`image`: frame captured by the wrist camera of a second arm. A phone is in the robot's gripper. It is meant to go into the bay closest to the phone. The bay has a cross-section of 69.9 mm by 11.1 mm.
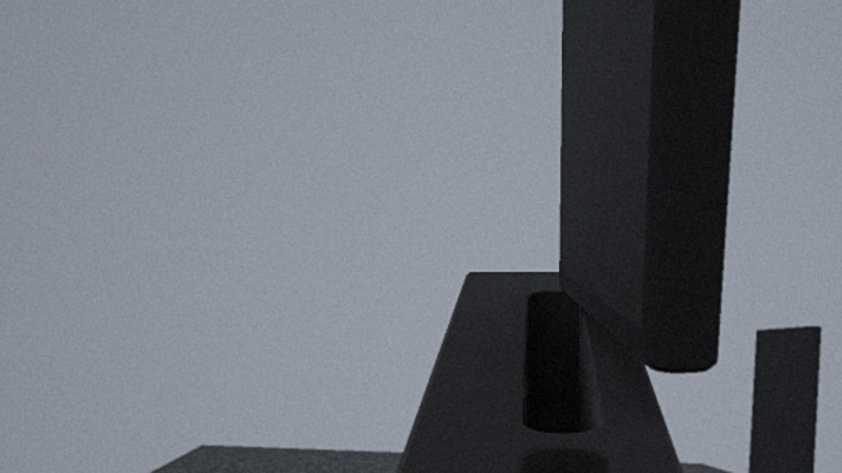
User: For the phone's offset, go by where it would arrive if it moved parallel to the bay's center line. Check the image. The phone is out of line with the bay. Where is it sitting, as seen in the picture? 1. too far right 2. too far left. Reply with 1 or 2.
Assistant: 1
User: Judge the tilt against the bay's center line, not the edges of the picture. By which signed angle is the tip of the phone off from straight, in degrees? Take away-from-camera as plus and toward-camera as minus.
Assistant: -6°
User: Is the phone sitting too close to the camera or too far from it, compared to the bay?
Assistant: Too far
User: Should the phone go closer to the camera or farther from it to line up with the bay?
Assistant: Closer
